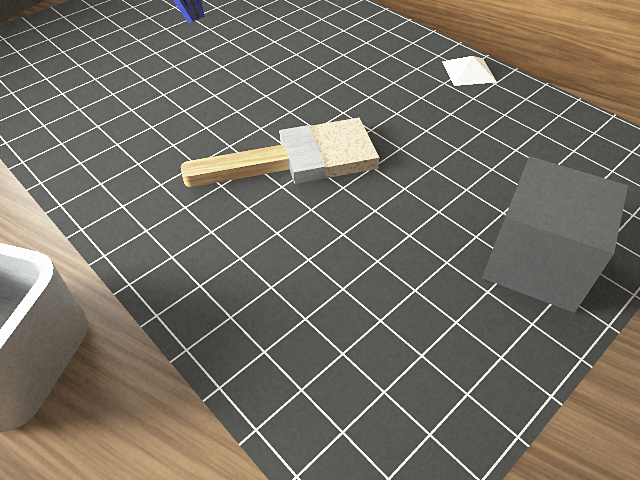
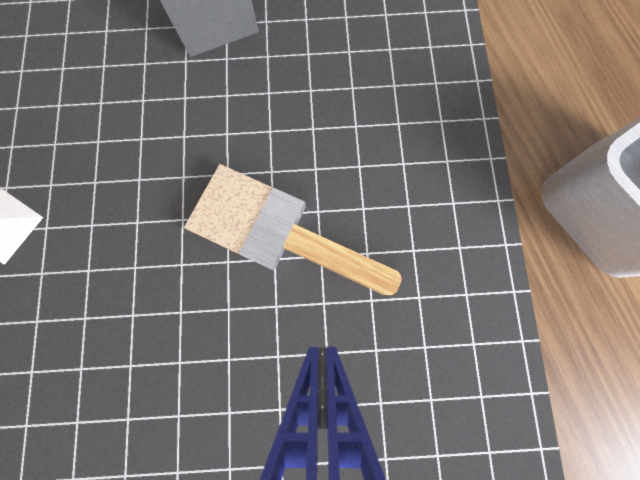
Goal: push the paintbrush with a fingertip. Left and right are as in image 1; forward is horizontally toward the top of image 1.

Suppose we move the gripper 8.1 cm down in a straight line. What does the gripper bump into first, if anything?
Nothing
